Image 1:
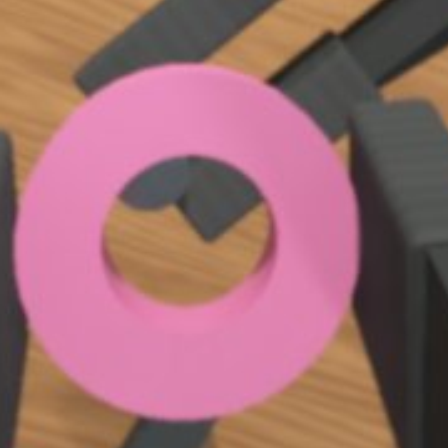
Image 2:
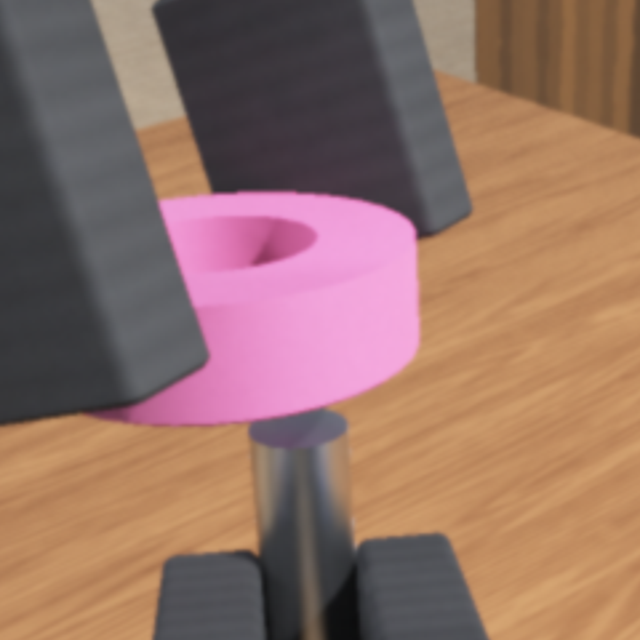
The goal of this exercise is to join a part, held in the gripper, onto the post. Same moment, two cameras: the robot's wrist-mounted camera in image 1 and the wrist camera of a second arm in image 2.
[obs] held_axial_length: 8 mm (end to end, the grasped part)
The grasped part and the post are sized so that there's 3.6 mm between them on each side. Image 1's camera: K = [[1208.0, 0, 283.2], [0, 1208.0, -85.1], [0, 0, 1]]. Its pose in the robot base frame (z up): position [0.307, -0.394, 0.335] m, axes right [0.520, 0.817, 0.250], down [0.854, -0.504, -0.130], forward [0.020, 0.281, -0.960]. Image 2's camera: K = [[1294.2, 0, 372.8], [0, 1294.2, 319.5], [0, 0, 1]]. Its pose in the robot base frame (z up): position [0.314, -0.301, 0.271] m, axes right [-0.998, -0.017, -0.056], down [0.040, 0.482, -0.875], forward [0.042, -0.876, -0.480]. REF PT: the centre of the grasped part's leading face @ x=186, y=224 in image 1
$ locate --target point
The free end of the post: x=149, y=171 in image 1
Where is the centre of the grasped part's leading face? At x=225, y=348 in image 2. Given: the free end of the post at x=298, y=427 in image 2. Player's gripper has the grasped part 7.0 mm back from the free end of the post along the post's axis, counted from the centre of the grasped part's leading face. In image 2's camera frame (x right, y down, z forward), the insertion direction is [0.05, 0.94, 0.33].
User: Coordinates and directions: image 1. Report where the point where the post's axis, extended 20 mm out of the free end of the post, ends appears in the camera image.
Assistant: x=149, y=210
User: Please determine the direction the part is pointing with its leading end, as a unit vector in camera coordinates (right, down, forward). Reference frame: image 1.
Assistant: [-0.11, 0.05, 0.99]
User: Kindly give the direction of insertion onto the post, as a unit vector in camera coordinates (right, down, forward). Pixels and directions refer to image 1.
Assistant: [-0.11, 0.05, 0.99]
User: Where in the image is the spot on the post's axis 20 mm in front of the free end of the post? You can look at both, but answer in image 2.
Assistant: x=280, y=173
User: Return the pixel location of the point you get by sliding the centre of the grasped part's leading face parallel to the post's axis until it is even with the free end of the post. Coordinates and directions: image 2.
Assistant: x=232, y=434
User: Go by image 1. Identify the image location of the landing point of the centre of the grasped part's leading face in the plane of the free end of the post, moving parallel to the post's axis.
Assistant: x=184, y=209
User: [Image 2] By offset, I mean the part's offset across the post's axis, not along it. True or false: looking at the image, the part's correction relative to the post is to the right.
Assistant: True
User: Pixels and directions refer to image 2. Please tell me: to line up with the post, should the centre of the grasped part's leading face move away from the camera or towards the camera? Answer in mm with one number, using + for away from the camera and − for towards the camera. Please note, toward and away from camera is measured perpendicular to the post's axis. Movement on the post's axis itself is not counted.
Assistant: +0.3
